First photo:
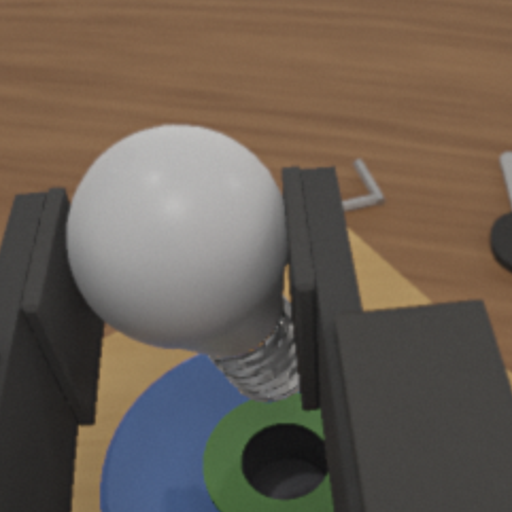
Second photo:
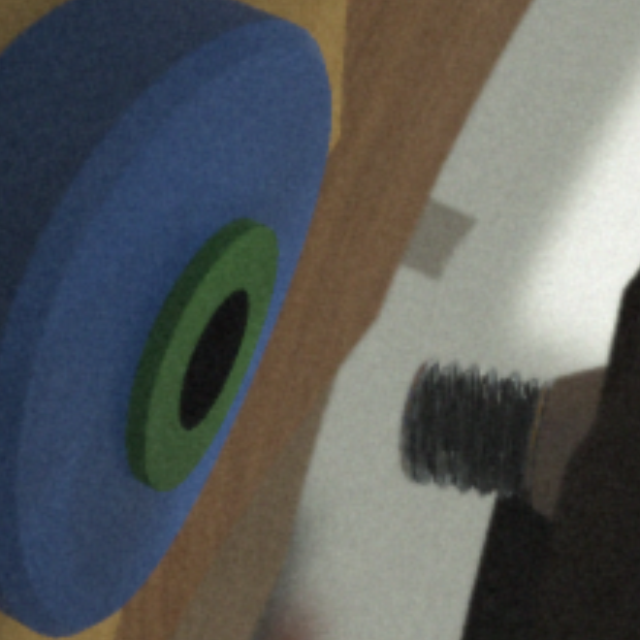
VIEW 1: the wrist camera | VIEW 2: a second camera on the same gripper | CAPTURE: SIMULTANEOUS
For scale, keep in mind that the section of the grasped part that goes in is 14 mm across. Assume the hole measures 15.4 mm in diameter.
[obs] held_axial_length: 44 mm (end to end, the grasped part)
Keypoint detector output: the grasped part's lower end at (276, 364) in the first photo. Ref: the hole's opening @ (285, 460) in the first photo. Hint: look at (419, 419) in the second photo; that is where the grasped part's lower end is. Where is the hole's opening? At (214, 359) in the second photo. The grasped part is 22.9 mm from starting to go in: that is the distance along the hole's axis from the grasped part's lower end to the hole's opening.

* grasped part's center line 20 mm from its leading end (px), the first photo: (216, 287)
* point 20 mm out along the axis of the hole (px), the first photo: (278, 398)
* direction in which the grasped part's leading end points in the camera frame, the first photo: [0.34, 0.64, 0.69]
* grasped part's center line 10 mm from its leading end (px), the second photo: (508, 435)
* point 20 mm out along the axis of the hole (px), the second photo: (382, 436)
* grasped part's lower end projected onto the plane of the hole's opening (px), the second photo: (233, 335)
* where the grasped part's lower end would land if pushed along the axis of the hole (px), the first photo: (284, 439)
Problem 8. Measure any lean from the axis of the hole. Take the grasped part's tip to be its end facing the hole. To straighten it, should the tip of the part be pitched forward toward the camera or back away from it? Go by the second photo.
The tip should be pitched forward toward the camera.
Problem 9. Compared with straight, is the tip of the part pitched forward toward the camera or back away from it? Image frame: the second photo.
The tip is pitched back away from the camera.
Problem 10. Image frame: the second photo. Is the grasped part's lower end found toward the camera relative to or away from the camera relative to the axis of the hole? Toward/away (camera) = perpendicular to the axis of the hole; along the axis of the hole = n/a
away
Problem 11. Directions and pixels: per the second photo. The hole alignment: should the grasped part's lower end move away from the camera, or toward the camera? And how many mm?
toward, 3 mm
